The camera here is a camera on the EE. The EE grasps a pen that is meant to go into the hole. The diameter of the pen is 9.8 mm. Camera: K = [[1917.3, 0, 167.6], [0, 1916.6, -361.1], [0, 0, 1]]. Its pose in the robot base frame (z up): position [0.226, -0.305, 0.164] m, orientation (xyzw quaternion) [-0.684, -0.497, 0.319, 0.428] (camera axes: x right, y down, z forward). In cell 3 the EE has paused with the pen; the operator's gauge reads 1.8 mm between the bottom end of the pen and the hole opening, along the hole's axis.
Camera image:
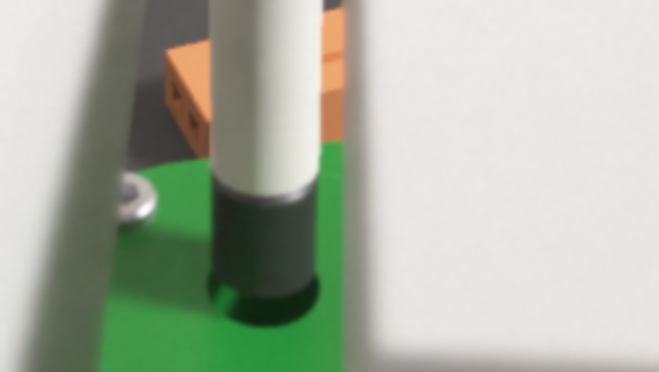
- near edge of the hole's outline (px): (262, 328)
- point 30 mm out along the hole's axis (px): (267, 21)
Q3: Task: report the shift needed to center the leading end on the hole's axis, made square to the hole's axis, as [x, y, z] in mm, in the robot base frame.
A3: [0.0, 0.0, 0.0]
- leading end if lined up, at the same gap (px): (263, 271)
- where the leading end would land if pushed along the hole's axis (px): (263, 285)
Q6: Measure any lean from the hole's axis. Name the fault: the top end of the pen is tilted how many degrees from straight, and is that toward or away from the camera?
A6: 5 degrees away from the camera
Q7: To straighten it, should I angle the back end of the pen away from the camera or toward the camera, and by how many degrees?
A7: Toward the camera, 5 degrees
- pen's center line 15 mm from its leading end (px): (264, 134)
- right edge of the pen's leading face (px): (305, 272)
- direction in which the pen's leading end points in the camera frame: [0.01, 0.94, 0.35]
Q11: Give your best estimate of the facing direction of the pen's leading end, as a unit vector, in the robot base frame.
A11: [0.08, -0.02, -1.00]
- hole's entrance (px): (263, 285)
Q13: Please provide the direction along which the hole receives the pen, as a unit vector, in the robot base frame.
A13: [0.00, 0.00, -1.00]
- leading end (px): (263, 271)
